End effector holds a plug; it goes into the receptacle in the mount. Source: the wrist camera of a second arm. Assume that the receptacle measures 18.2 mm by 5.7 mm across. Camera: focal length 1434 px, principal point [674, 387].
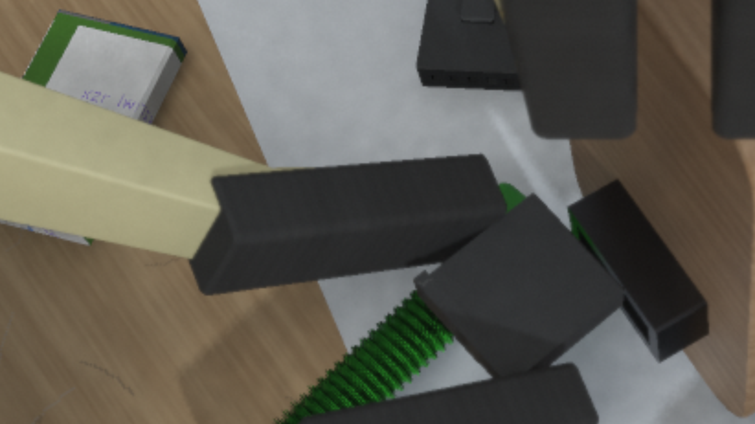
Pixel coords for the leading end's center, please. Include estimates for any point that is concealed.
[579, 248]
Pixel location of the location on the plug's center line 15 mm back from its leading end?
[491, 318]
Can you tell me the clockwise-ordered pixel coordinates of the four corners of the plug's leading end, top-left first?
[534, 191], [625, 289], [624, 303], [535, 208]
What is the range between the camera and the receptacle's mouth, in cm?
19.3 cm
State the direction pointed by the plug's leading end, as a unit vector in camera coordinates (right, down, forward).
[0.74, -0.63, 0.24]
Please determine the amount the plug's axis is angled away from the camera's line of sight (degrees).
76 deg
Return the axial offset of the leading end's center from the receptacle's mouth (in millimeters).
2 mm
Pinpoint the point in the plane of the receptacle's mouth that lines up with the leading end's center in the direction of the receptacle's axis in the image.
[592, 240]
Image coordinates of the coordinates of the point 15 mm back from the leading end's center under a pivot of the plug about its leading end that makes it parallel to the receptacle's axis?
[480, 304]
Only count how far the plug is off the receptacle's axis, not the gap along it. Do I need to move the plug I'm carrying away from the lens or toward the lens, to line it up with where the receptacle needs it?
I need to move it away from the lens.
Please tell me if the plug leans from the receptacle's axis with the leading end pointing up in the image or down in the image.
up
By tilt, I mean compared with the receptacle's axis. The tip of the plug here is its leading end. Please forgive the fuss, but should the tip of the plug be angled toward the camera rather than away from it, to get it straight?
Yes
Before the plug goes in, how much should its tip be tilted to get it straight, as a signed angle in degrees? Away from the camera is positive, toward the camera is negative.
-4°
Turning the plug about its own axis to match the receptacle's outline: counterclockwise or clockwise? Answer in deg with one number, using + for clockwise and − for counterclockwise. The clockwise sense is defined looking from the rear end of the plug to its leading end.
-9
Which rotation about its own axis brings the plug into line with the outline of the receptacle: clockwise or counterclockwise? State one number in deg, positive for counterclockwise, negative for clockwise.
9
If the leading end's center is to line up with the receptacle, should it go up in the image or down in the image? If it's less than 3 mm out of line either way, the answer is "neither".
down
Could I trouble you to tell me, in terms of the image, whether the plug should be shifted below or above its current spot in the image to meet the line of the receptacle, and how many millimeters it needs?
Below, 6 mm
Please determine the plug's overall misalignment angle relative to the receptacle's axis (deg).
10 deg
